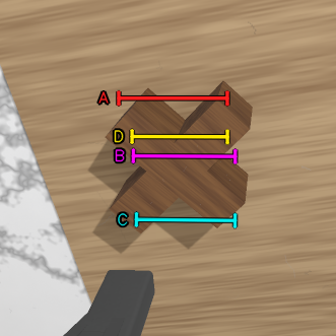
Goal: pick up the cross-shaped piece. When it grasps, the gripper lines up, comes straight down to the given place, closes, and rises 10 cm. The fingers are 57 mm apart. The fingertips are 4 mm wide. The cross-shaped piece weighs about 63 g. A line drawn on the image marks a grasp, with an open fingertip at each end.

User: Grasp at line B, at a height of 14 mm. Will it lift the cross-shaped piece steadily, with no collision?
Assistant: Yes.
